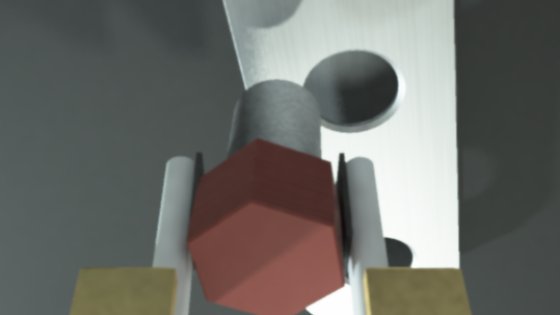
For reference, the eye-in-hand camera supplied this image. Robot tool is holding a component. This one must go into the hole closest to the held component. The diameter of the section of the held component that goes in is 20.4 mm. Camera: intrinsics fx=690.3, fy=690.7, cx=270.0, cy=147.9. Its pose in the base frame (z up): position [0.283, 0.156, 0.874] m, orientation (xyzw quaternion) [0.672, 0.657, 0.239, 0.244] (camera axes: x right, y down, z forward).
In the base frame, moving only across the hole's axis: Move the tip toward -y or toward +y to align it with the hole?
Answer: +y
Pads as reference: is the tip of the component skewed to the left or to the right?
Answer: right
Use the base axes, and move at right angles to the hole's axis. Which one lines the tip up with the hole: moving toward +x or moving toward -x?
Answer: +x
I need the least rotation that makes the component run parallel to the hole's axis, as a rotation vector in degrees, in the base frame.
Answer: [-2, 6, 0]
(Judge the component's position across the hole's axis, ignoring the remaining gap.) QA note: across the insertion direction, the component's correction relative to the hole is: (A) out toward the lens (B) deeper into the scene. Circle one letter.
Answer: B
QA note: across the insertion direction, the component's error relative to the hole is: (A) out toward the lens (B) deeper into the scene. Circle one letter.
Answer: A
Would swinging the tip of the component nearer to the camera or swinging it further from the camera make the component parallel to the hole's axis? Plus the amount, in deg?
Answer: nearer, 6°
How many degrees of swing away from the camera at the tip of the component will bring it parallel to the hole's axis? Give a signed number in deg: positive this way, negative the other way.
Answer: -6
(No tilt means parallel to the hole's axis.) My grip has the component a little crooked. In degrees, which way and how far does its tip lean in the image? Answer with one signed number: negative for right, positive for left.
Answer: -2°
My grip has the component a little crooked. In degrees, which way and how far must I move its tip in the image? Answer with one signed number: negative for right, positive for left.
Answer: 2°
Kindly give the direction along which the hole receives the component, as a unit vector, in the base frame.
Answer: [0.00, 0.00, -1.00]
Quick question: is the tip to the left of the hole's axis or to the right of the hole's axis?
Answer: left
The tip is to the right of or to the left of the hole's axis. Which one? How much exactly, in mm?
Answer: left, 19.0 mm
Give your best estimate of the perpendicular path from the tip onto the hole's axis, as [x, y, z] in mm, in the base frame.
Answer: [4.7, 19.5, 0.0]
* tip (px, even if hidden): (277, 112)
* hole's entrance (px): (353, 93)
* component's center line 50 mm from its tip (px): (267, 259)
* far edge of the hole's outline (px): (354, 129)
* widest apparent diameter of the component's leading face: 69 px
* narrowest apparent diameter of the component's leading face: 58 px
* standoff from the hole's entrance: 14.2 mm
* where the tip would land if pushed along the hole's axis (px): (277, 79)
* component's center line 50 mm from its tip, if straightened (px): (279, 278)
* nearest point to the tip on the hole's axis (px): (358, 127)
